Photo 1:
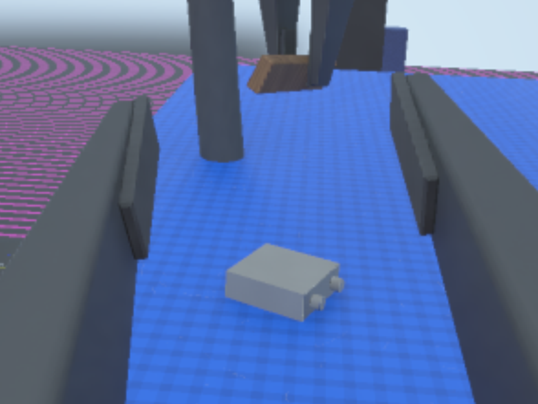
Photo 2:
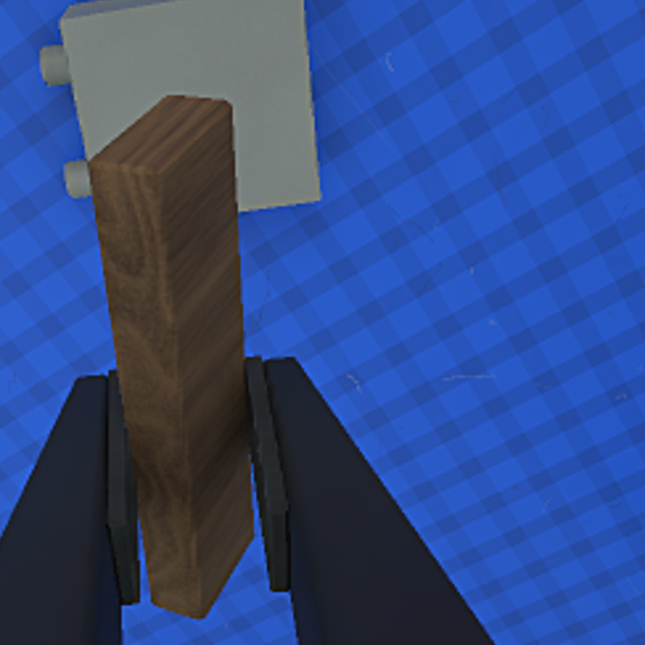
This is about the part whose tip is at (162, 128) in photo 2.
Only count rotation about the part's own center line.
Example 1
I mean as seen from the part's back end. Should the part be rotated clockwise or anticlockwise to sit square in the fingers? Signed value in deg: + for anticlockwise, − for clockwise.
-29
